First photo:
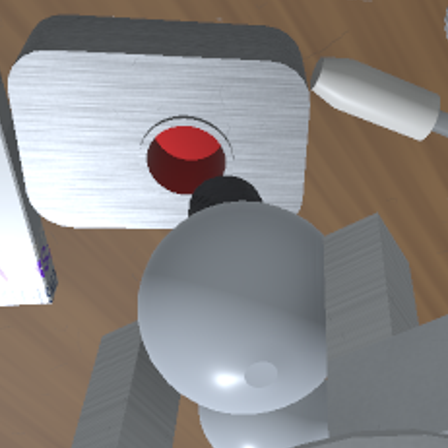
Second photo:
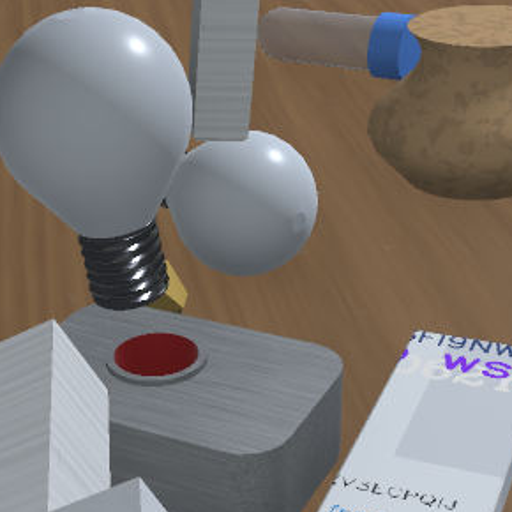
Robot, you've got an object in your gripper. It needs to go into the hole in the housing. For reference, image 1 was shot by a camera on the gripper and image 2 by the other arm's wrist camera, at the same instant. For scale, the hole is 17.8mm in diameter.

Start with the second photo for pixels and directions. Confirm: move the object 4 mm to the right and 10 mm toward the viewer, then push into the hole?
No. Tilt the object's rear end 7.3° to the right, pivoting on its leading end. Then make that move, and guide it straight in.
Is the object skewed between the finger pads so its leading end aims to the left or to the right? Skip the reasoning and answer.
Right
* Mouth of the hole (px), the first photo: (186, 161)
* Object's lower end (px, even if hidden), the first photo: (225, 207)
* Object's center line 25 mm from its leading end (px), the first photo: (238, 266)
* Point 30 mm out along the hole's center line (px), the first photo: (180, 235)
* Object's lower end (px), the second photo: (130, 291)
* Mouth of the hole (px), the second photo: (156, 354)
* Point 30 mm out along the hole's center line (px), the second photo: (147, 220)
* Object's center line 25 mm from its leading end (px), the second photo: (106, 182)
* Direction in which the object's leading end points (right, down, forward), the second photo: [0.19, 0.82, 0.54]
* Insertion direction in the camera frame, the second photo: [0.06, 0.84, 0.53]
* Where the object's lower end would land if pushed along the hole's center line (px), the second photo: (134, 332)
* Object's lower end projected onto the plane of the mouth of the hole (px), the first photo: (225, 185)
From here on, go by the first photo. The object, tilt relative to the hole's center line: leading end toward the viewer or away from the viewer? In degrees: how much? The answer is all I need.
4.9° away
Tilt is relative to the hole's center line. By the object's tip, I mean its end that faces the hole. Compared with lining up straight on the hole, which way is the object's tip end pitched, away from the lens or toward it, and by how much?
Away from the lens, 4.9°
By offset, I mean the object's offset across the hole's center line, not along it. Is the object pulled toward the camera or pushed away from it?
pushed
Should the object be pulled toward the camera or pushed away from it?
pulled
